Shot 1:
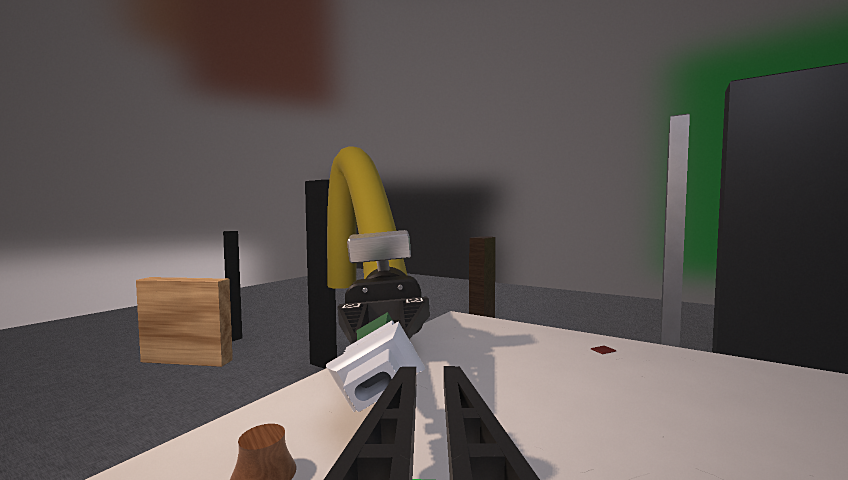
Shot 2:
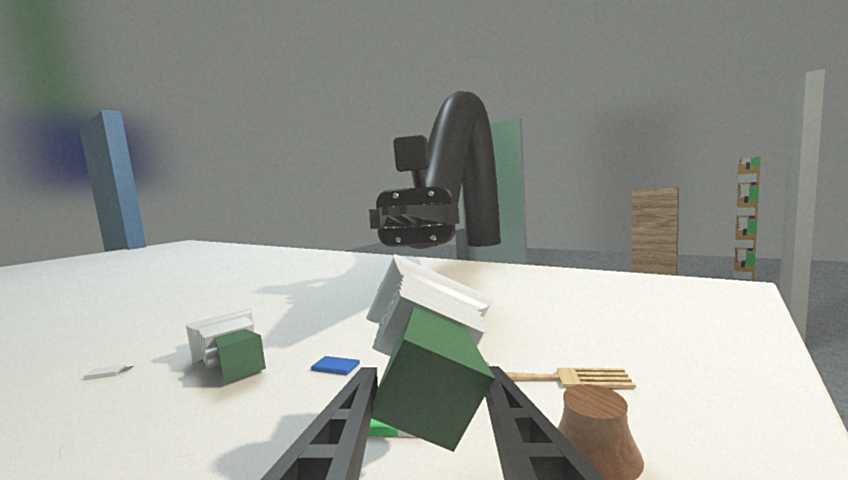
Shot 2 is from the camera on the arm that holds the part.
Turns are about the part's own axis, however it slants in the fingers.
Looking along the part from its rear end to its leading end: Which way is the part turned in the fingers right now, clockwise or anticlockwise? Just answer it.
Clockwise
